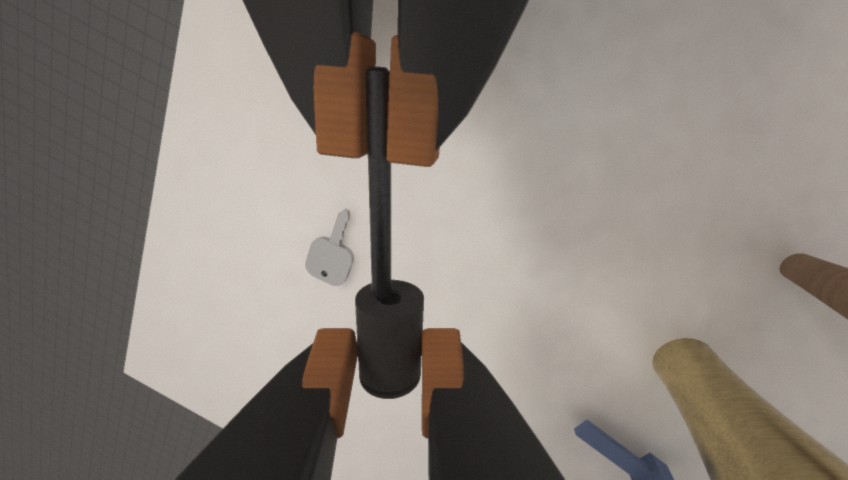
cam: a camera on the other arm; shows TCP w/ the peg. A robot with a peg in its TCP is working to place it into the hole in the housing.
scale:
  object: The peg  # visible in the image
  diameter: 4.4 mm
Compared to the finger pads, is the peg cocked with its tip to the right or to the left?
Right
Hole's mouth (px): [389, 297]
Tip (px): [381, 295]
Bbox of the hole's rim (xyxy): [378, 291, 401, 303]
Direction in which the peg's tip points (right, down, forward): [-0.04, 0.91, 0.40]
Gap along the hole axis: 0.1 mm
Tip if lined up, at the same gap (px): [389, 296]
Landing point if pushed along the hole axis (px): [381, 295]
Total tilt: 0°
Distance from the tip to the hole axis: 2.0 mm
